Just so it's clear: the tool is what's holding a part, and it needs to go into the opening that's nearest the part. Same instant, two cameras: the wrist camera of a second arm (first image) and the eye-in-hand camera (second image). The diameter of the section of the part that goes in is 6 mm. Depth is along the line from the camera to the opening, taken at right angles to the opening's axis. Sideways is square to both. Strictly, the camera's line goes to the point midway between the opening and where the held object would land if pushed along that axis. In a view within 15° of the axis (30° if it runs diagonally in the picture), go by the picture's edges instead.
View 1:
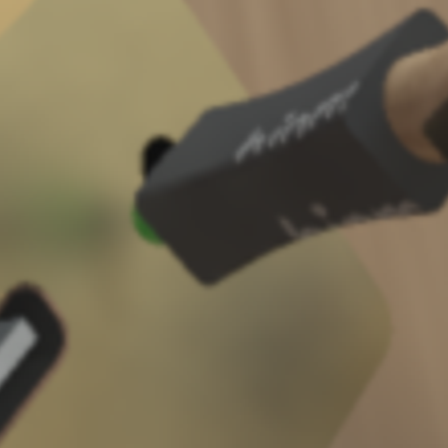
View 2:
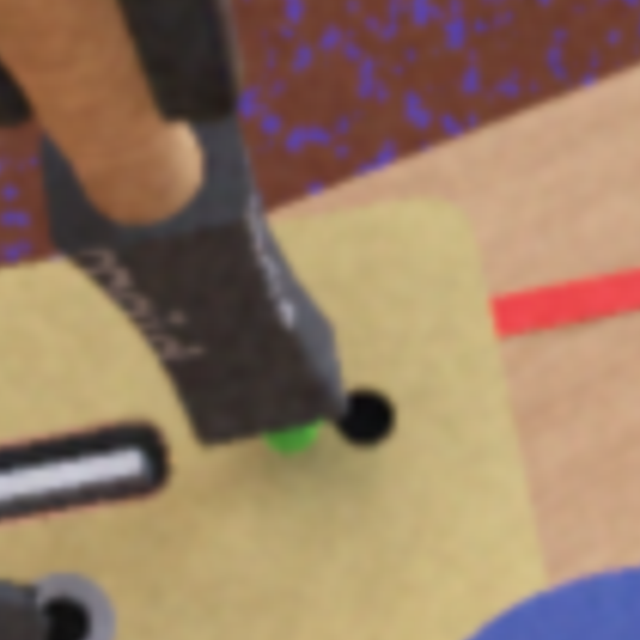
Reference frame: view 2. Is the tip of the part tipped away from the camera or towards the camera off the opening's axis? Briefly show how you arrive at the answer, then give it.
If it were straight, the part would be seen about 19° from end-on
It's seen about 30° from end-on
Its back end leans 30 - 19 = 11° away from the camera, so its tip points towards the camera
Answer: towards

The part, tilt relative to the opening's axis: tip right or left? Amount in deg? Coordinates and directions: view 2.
1° right

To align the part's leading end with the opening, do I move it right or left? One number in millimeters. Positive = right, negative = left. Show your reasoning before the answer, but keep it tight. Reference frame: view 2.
Tip at x=290, y=428, opening at x=364, y=417
Gap along the axis ≈ 3.7 mm
Pushed straight in, it lands at x=296, y=438
Its miss has a component of 70.5 px left
Scale that way ≈ 9.39 px/mm
Offset = 70.5 / 9.39 = 7.5 mm
Answer: +7.5

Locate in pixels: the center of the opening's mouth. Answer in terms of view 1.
x=164, y=167

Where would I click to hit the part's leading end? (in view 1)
x=155, y=217

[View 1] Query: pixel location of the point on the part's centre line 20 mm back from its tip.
x=267, y=172

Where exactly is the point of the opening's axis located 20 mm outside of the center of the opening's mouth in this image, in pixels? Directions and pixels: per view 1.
x=300, y=140

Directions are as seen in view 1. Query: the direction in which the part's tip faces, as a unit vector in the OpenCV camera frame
[-0.47, 0.39, 0.79]

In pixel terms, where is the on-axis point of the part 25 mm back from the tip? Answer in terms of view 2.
x=217, y=301

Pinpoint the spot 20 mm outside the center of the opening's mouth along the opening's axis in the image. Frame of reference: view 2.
x=340, y=353

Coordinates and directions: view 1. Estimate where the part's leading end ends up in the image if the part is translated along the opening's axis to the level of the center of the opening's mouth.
x=131, y=221

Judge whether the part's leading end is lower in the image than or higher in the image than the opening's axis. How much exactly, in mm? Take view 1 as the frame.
4.8 mm lower
